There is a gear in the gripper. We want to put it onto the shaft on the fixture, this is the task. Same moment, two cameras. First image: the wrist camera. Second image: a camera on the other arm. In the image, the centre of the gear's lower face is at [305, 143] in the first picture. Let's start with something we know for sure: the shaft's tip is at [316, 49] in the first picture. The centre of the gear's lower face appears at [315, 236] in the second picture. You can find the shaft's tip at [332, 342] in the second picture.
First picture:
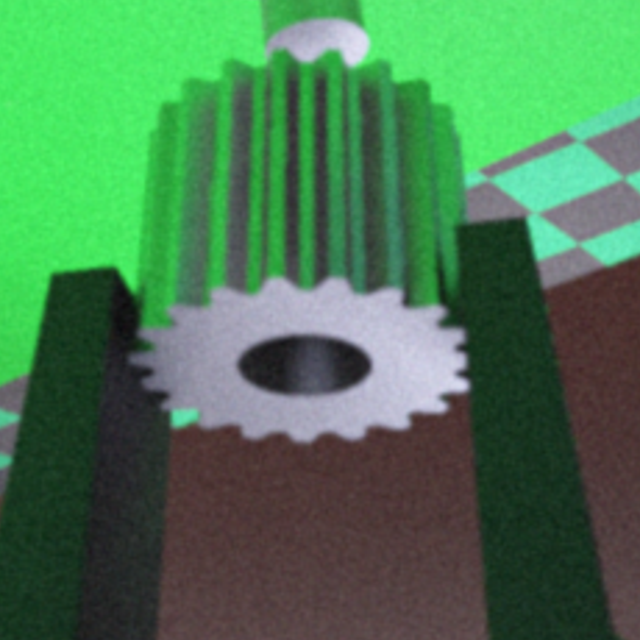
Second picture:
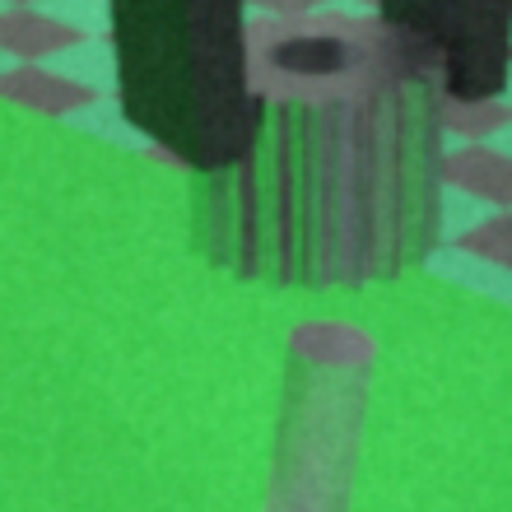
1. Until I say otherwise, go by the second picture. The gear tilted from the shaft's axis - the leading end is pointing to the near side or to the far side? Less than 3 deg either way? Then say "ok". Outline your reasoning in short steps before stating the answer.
If it were straight, the gear would be seen about 63° from end-on
It's seen about 65° from end-on
Its tail end leans 65 - 63 = 2° to the far side, so its leading end points to the near side
Answer: ok
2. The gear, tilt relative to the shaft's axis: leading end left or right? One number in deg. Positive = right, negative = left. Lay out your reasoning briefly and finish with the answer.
Leading end at [315, 236]
10 mm back along its center line: [315, 144]
If it were straight, that would be at [328, 146]
The difference has a component of 13.0 px left
At about 10.06 px/mm, that's 13.0 / 10.06 = 1.3 mm
Its tail end leans asin(1.3 / 10) = 7° that way, so its leading end points right
Answer: 7
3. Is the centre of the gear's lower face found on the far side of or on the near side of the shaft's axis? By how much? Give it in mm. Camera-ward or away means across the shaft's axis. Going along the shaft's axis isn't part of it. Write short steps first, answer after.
The second picture: leading end at [315, 236], shaft at [332, 342]
The first picture: leading end at [305, 143], shaft at [316, 49]
Let g be the gap along the axis, d the offset away from the second picture's camera, and s the offset to the right in the second picture
s ≈ -3.2 mm
In the second picture it looks 10.4 mm out along the axis: 0.87 g + 0.49 d = 10.4
In the first picture it looks 7.5 mm out along the axis: 0.84 g - 0.48 d + 0.26 s = 7.5
Solving: g = 10.9 mm, d = 1.8 mm
Answer: Far side, 1.8 mm
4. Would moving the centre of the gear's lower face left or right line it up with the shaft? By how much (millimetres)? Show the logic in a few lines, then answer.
Leading end at [315, 236], shaft at [332, 342]
Gap along the axis ≈ 11.0 mm
Pushed straight on, it lands at [302, 329]
Its miss has a component of 31.1 px left
Scale that way ≈ 9.61 px/mm
Offset = 31.1 / 9.61 = 3.2 mm
Answer: Right, 3.2 mm
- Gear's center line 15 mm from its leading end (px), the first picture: [305, 311]
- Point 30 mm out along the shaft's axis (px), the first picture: [362, 381]
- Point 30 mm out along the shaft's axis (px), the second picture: [372, 73]
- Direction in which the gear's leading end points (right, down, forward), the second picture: [0.03, 0.84, 0.54]
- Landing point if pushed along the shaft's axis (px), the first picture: [291, 32]
